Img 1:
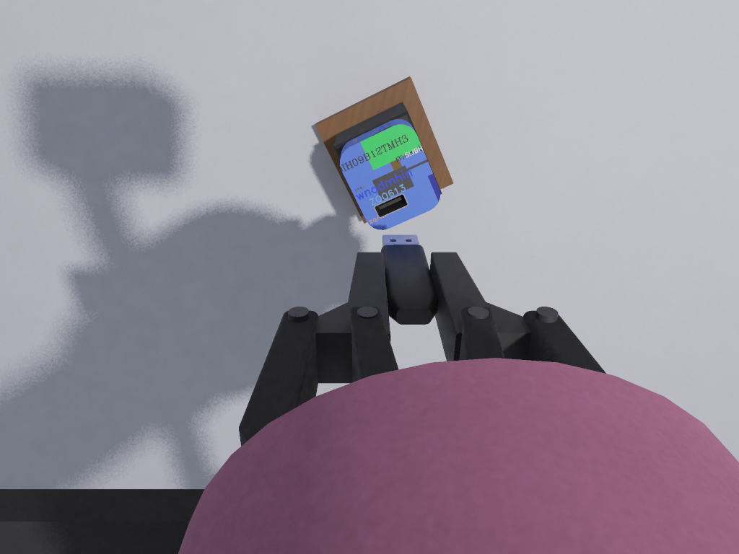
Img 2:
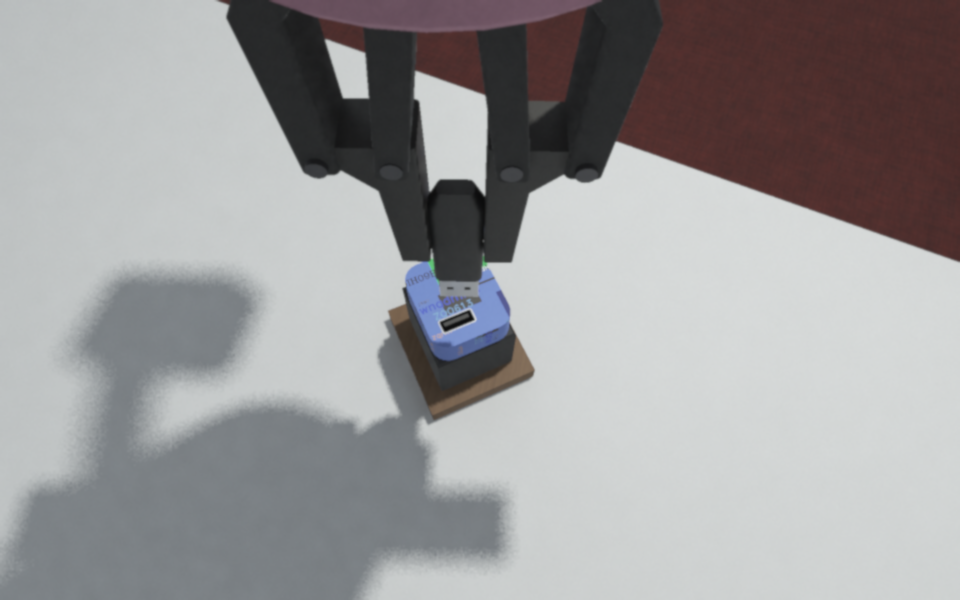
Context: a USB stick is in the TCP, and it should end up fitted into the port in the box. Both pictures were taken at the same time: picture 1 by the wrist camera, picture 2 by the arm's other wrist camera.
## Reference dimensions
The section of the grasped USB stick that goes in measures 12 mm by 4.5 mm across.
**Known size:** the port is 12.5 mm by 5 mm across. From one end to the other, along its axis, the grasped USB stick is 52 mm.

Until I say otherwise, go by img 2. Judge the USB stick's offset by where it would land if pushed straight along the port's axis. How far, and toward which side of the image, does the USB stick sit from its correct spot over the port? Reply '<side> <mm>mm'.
right 1.3mm

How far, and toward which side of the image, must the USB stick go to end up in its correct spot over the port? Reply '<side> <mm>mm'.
left 1.3mm

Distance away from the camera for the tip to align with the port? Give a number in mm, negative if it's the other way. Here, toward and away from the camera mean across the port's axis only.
+3.1

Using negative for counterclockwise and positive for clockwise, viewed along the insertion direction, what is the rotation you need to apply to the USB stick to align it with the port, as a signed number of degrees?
-25°

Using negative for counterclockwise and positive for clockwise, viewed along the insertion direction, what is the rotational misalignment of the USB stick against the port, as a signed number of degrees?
+25°

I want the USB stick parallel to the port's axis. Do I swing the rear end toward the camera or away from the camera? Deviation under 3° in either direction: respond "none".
none

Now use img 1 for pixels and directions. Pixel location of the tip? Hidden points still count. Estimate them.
(399, 240)

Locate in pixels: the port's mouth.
(391, 205)

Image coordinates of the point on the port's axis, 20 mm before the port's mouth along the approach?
(393, 222)

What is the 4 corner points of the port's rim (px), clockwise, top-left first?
(374, 206), (402, 193), (407, 204), (379, 217)

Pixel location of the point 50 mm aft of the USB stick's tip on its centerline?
(413, 312)

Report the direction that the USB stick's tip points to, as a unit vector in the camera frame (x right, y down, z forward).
[0.00, -0.44, 0.90]

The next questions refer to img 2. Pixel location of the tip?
(459, 290)

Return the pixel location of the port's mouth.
(457, 321)

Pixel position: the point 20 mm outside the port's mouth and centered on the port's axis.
(455, 296)

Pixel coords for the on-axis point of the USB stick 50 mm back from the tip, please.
(455, 193)

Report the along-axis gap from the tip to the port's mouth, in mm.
29.9 mm

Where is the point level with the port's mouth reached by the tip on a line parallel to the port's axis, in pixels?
(461, 328)

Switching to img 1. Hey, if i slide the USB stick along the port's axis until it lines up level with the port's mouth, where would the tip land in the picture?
(394, 212)

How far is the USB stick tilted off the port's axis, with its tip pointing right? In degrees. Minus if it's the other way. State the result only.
0
